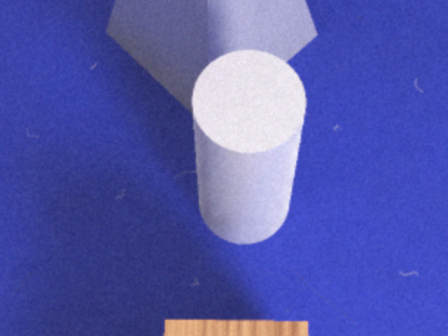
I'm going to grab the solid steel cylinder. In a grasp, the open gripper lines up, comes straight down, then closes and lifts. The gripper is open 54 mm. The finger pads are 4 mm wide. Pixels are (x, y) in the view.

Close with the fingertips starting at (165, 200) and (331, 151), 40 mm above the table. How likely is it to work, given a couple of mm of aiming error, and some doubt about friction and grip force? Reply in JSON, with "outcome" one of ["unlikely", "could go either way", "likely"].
{"outcome": "could go either way"}
